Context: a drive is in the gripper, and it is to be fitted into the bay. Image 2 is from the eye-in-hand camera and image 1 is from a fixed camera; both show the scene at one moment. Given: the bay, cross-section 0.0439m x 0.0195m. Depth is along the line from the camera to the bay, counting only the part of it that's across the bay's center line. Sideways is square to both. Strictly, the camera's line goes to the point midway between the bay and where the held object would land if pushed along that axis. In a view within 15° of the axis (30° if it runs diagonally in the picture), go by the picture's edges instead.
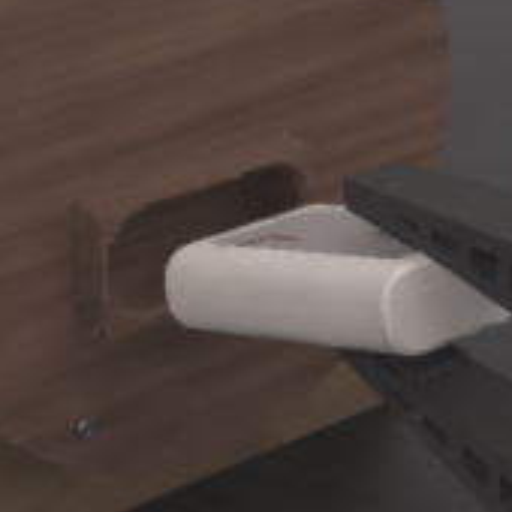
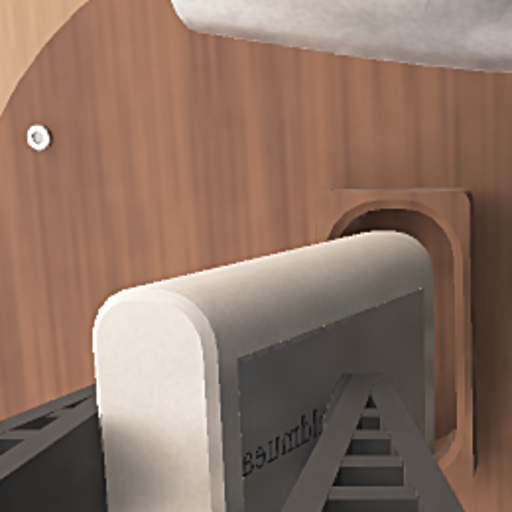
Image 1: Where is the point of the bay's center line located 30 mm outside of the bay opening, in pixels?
[313, 290]

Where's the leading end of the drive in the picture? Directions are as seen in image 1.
[252, 265]

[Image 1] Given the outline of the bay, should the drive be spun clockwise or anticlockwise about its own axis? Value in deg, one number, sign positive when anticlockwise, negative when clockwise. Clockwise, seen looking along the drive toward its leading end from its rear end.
1

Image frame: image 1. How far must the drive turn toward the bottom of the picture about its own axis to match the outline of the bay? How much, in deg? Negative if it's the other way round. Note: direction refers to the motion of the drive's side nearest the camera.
1

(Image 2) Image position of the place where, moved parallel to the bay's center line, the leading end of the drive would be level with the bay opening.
[400, 345]

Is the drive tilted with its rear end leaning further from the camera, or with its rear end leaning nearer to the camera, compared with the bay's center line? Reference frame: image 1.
Nearer

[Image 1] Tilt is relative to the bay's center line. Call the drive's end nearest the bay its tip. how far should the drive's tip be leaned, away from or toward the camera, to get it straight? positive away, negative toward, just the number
-10°

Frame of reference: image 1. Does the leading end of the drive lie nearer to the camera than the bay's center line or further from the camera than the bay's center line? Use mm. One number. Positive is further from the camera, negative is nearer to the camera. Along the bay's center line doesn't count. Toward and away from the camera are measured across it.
0.5

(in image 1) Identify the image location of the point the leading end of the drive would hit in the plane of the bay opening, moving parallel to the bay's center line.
[212, 244]

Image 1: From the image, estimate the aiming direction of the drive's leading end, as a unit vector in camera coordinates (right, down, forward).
[-0.63, 0.03, 0.78]

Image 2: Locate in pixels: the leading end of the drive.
[390, 359]

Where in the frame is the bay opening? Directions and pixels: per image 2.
[395, 344]

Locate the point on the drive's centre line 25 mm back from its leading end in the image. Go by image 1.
[334, 272]

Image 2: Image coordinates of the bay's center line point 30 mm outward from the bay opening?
[368, 382]

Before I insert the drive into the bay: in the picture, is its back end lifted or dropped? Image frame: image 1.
Lifted

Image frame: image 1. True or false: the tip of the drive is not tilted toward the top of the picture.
True

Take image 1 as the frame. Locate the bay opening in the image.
[211, 240]

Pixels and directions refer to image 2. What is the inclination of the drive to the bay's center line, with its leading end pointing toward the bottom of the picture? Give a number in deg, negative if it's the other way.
-1
